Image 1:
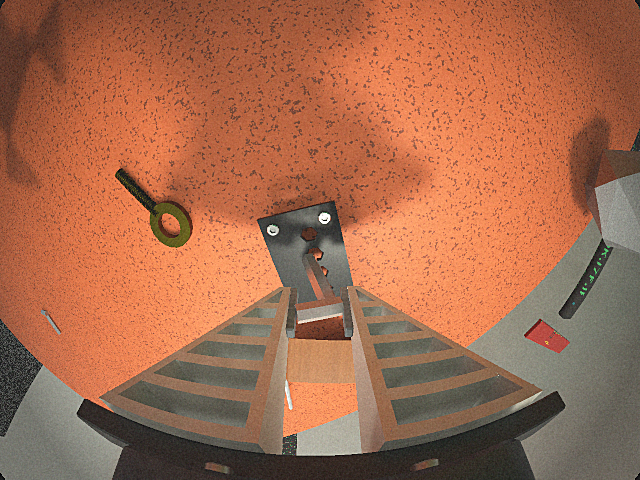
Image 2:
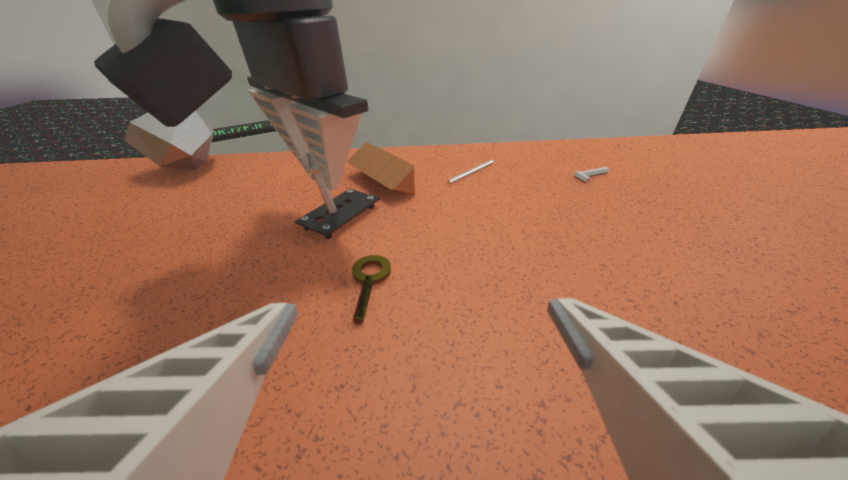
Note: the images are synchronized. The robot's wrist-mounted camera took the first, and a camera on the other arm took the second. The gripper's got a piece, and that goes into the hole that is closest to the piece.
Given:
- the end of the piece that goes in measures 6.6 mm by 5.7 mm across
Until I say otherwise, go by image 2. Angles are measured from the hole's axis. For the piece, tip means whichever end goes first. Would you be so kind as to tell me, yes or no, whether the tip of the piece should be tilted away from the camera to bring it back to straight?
Yes
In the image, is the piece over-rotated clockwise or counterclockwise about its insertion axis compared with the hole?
clockwise
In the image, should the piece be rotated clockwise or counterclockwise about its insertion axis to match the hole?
counterclockwise
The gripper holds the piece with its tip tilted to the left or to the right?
The tip is tilted to the right.
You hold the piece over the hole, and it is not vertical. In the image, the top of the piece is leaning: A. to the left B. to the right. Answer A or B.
A
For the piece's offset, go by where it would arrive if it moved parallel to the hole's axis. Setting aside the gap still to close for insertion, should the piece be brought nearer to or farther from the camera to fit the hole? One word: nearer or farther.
farther
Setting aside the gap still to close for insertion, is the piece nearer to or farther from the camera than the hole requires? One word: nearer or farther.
nearer
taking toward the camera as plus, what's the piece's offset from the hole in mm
+1.9 mm
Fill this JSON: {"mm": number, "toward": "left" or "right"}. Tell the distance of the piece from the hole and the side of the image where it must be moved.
{"mm": 2.7, "toward": "left"}
